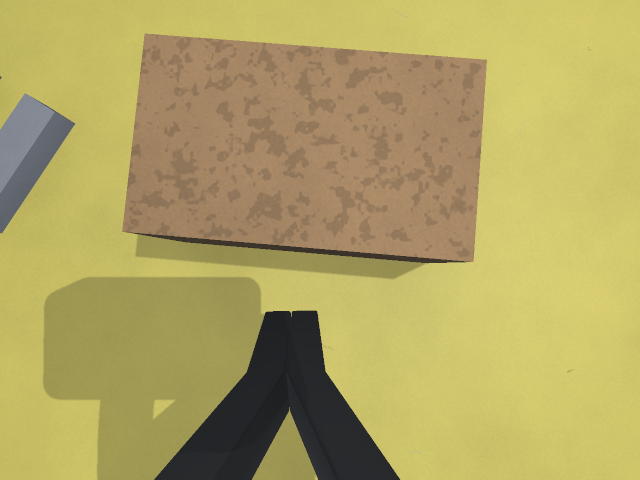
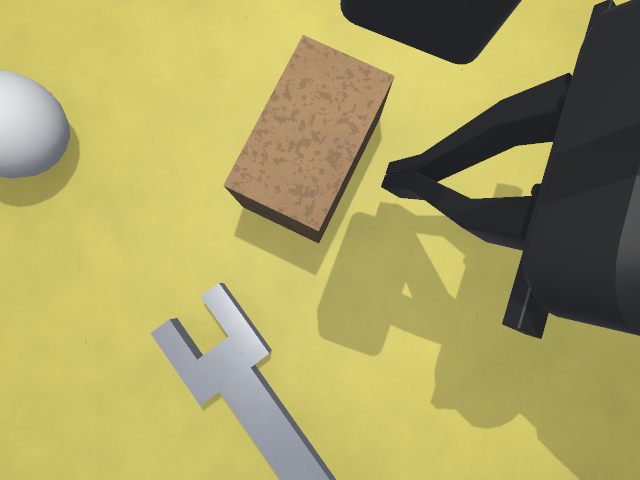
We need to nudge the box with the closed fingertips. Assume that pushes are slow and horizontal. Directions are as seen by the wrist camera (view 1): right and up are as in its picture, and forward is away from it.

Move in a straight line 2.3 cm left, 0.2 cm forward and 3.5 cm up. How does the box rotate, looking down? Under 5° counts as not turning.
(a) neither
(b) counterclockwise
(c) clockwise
c

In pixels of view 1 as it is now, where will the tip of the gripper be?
(213, 206)

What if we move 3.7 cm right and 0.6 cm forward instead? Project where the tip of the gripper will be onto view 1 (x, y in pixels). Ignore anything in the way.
(418, 327)

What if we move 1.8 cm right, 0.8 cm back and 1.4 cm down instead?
(359, 390)

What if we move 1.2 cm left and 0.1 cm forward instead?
(251, 330)

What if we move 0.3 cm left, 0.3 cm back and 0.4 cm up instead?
(281, 320)

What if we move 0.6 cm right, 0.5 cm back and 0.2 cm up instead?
(314, 328)

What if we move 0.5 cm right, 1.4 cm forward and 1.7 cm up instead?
(309, 267)

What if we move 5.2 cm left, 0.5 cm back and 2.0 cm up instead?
(99, 260)
